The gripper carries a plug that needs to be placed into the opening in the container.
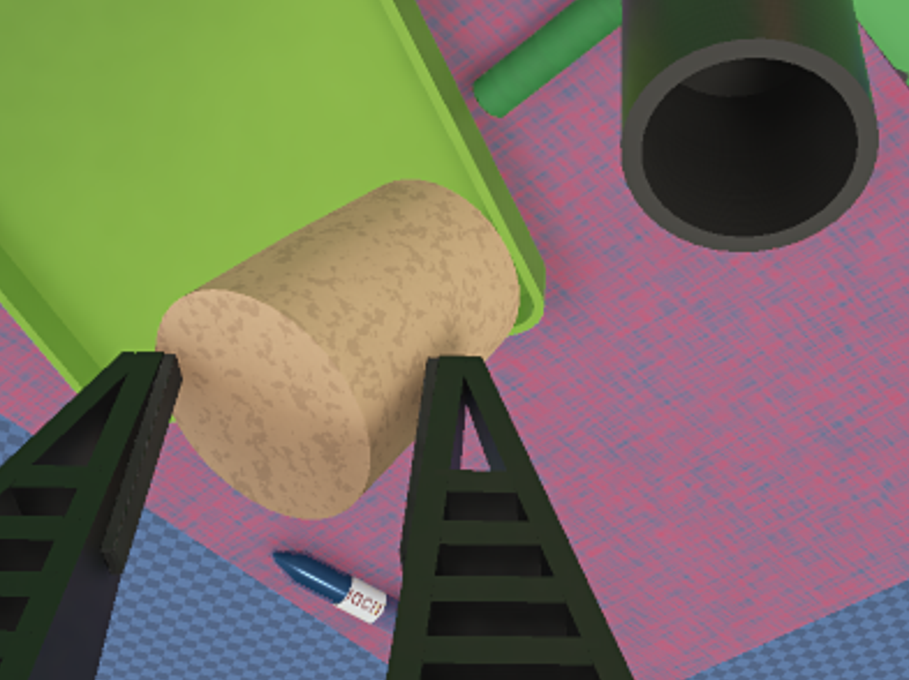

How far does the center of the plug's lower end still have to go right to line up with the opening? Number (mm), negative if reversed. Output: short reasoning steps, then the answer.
Leading end at [435, 269], opening at [749, 151]
Gap along the axis ≈ 17.5 mm
Pushed straight in, it lands at [447, 186]
Its miss has a component of 300.8 px left
Scale that way ≈ 7.53 px/mm
Offset = 300.8 / 7.53 = 39.9 mm
=> 39.9
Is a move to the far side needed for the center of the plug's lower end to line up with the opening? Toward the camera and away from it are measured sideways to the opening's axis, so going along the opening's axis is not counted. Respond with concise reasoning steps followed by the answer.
Leading end at [435, 269], opening at [749, 151]
Gap along the axis ≈ 17.5 mm
Pushed straight in, it lands at [447, 186]
Its miss has a component of 43.9 px to the far side
Scale that way ≈ 6.16 px/mm
Offset = 43.9 / 6.16 = 7.1 mm
=> no
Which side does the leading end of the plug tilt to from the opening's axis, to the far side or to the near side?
far side
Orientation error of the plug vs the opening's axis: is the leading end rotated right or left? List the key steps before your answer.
Leading end at [435, 269]
30 mm back along its center line: [286, 388]
If it were straight, that would be at [410, 442]
The difference has a component of 124.7 px left
At about 8.98 px/mm, that's 124.7 / 8.98 = 13.9 mm
Its tail end leans asin(13.9 / 30) = 28° that way, so its leading end points right
=> right
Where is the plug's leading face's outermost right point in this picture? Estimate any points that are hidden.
[519, 296]
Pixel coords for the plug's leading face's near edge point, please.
[437, 184]
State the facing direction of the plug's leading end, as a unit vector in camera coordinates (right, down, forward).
[0.46, -0.51, 0.73]
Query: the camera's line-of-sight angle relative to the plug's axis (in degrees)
45°
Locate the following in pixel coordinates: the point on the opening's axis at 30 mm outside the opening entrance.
[763, 302]
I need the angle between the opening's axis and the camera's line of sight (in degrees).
36°
